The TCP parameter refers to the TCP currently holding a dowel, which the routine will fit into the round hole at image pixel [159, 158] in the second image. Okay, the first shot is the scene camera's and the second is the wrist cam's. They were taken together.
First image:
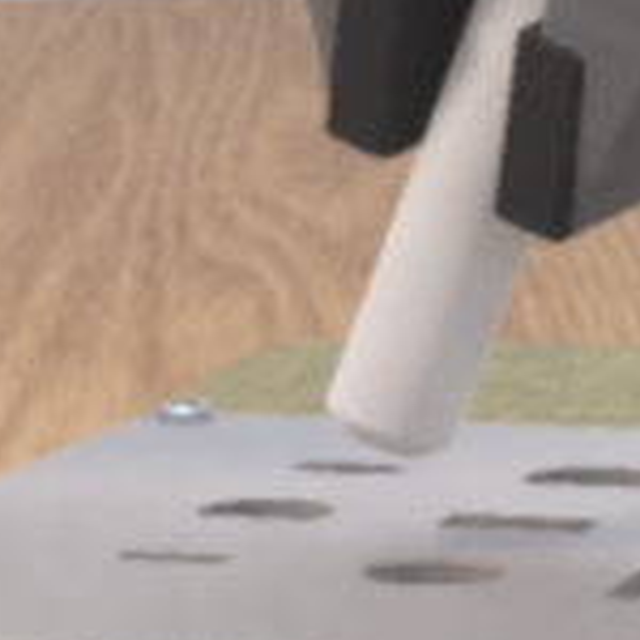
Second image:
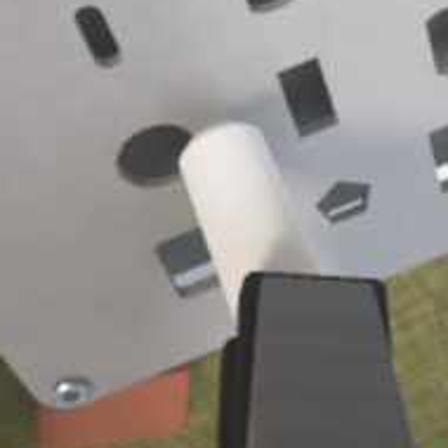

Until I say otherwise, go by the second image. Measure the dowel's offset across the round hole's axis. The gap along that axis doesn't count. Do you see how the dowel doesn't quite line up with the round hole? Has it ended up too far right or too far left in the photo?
It's ended up too far right.
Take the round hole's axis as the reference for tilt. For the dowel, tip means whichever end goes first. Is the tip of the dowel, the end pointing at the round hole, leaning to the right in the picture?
No
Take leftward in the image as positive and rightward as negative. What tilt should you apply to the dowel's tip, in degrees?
-5.3°
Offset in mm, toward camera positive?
8 mm
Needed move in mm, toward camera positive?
-8 mm
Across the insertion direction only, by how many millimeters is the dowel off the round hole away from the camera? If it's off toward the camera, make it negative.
-8 mm
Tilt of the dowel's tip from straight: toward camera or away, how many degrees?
Toward, 19.8°
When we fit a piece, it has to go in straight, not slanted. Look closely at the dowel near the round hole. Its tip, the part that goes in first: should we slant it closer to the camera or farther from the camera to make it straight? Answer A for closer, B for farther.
B
